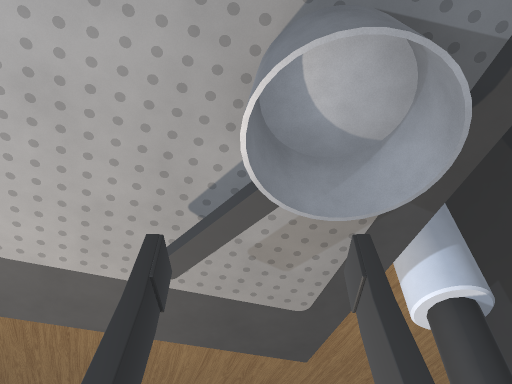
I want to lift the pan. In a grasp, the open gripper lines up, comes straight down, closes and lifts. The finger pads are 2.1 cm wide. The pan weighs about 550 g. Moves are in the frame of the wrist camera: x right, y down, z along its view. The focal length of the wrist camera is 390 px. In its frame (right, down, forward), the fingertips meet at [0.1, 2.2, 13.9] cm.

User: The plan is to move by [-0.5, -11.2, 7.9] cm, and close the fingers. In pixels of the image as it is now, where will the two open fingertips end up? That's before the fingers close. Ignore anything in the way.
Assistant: [190, 31] and [305, 31]

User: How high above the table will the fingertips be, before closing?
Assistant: 3.6 cm

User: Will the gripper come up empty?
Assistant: Yes

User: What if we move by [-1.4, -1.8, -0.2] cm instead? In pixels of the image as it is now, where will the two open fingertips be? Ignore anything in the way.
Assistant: [126, 202] and [307, 202]

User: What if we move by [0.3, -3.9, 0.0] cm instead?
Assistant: [176, 145] and [355, 145]
